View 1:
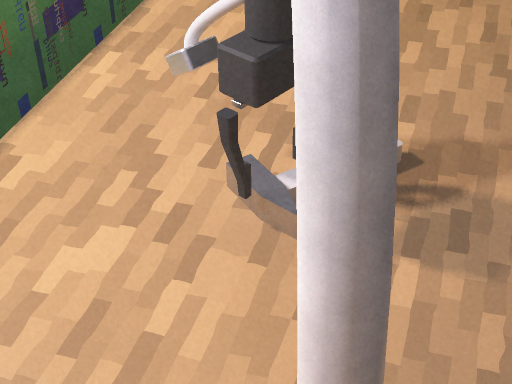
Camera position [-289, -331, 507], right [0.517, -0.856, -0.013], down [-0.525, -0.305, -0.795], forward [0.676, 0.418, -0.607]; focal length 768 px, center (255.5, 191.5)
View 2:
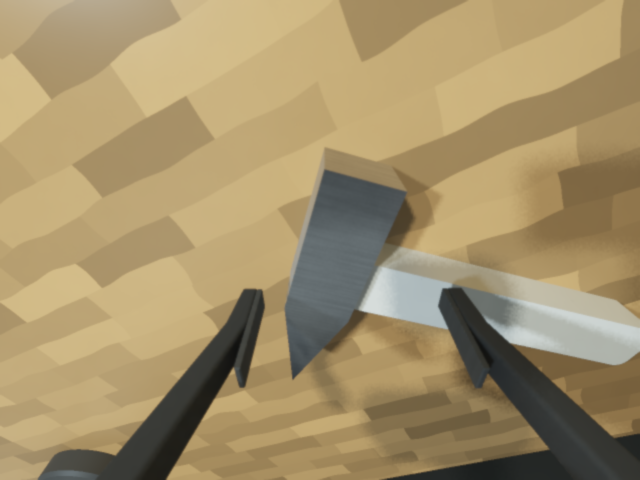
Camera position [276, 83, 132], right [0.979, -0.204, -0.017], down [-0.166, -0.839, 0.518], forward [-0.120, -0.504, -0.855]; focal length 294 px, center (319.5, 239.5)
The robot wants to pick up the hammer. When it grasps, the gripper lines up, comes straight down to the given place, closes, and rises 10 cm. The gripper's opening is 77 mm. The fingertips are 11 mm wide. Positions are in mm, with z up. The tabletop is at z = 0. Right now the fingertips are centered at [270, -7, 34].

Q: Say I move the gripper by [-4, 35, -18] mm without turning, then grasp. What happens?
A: It swings in the fingers, since they grip too far from its center of mass.
